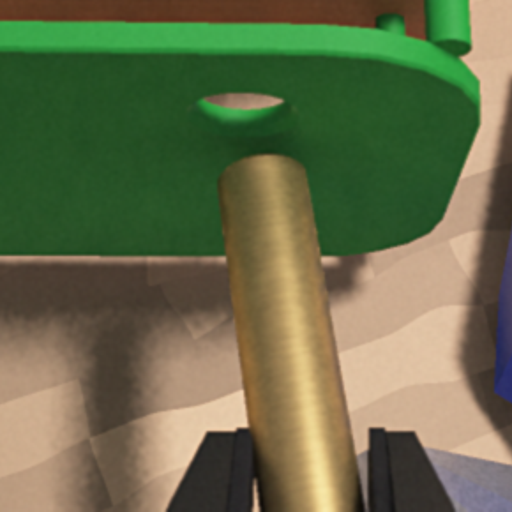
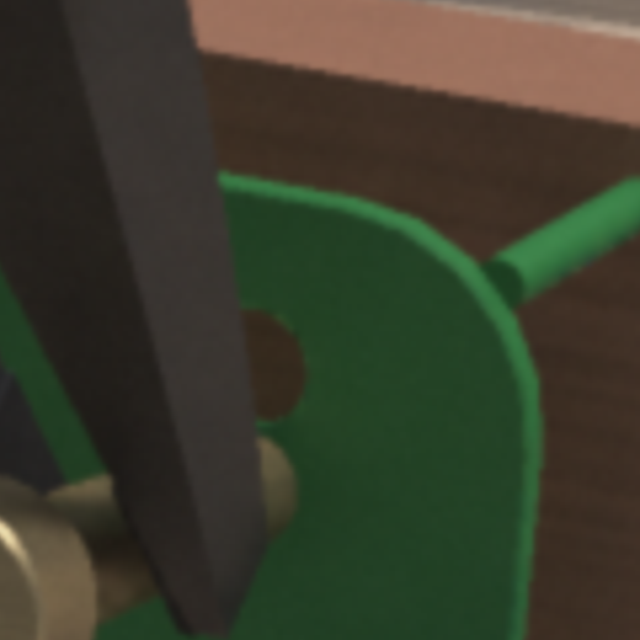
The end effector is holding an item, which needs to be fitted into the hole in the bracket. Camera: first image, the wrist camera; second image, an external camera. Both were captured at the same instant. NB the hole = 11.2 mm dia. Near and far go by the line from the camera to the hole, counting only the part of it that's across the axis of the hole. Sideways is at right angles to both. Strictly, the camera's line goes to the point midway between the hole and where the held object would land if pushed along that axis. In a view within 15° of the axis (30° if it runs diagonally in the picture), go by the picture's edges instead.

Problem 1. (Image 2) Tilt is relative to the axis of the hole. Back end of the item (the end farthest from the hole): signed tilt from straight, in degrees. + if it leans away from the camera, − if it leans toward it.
-14°

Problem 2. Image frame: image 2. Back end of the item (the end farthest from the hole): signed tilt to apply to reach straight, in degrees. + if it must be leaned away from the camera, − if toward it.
14°
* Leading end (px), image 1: (260, 175)
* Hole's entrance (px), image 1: (242, 116)
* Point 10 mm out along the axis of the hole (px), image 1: (240, 198)
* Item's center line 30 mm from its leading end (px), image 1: (297, 413)
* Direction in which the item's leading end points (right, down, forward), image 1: [-0.15, -0.81, 0.56]
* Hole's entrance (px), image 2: (245, 370)
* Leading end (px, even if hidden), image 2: (240, 491)
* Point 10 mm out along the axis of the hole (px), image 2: (197, 397)
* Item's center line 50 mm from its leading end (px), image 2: (67, 561)
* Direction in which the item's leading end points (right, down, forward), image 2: [0.25, -0.03, 0.97]
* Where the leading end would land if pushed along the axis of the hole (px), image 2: (257, 480)
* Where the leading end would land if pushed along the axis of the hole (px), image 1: (261, 148)

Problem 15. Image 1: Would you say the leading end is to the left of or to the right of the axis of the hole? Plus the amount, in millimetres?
Right, 2.2 mm
